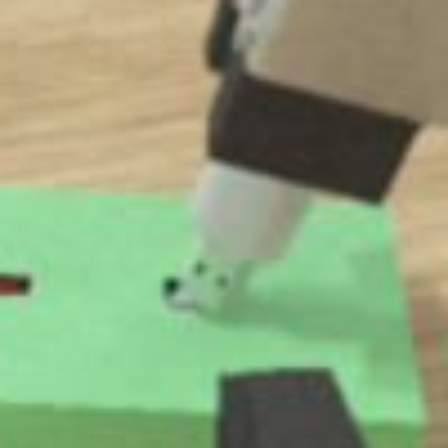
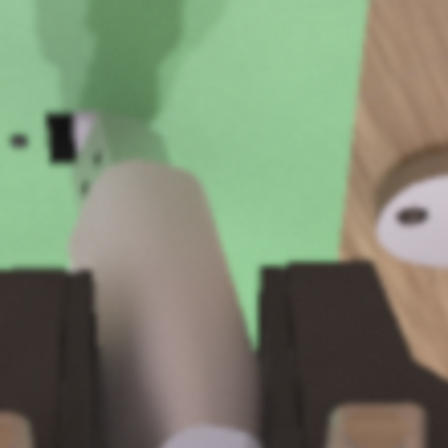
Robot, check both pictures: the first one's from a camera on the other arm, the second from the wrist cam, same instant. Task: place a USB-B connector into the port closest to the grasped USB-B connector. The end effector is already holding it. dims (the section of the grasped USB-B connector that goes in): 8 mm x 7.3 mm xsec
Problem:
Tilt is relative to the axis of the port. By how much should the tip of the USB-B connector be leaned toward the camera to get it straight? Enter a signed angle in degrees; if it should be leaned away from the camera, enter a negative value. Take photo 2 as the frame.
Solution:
17°

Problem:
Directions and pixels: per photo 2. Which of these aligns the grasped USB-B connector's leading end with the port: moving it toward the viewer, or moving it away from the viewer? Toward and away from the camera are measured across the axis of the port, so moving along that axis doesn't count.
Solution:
away

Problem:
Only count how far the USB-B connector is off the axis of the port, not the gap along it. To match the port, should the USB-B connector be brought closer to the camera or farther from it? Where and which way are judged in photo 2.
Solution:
Farther

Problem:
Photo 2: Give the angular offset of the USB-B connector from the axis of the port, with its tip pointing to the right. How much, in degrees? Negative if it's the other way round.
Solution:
-8

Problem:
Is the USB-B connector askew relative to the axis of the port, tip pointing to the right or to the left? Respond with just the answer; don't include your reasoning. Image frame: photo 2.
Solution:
left

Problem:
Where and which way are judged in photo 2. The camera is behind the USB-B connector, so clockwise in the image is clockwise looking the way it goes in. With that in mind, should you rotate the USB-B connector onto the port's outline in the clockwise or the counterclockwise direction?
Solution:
Rotate it in the counterclockwise direction.

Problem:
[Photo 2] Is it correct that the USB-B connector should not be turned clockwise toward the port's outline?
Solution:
Yes
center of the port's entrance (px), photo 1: x=194, y=293
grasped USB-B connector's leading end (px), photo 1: x=207, y=291
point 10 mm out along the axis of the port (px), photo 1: x=198, y=232
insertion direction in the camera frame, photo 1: [-0.02, 0.83, 0.56]
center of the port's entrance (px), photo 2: x=86, y=138
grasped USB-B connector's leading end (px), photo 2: x=118, y=148
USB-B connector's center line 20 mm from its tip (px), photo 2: x=149, y=272
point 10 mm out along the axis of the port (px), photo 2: x=85, y=218
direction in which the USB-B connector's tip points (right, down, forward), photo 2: [-0.17, -0.58, 0.79]
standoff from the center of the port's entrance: 2.7 mm
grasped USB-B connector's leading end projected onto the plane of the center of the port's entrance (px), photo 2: x=118, y=127
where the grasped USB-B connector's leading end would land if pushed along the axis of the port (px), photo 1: x=206, y=307

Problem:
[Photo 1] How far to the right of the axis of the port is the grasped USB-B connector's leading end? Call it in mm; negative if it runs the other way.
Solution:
1.7
